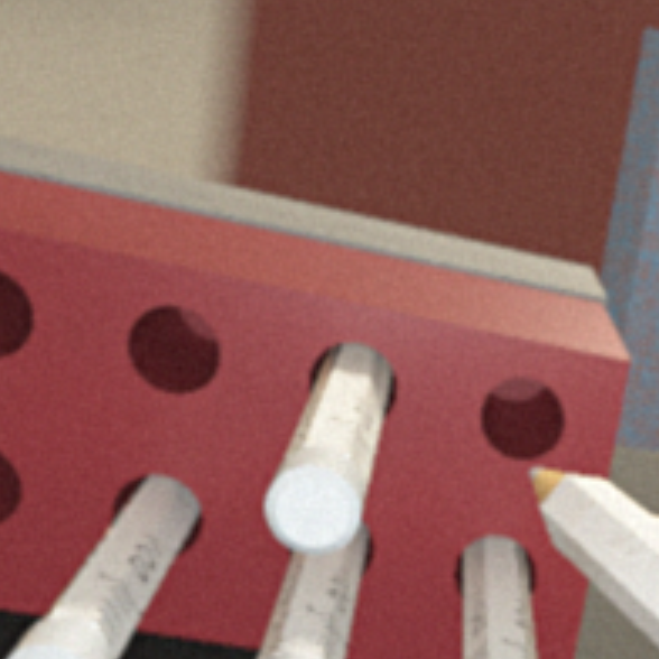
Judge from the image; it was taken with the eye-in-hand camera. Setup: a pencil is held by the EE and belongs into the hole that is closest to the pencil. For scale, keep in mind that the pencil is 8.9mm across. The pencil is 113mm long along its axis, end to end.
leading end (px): (533, 472)
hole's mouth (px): (522, 419)
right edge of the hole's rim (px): (564, 417)
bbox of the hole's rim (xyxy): [480, 377, 564, 460]

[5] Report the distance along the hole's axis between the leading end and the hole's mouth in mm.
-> Unclear when looking along the axis: probably 20 to 46 mm. A side view would help.
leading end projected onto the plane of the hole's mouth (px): (524, 410)

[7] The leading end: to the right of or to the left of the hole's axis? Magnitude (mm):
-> 0.3 mm right

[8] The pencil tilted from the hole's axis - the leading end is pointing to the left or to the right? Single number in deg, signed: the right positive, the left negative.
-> -12

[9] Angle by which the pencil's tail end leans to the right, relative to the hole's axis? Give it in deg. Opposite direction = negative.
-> 12

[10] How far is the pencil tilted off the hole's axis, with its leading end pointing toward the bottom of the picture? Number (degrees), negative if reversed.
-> -1

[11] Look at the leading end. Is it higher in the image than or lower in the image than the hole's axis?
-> higher
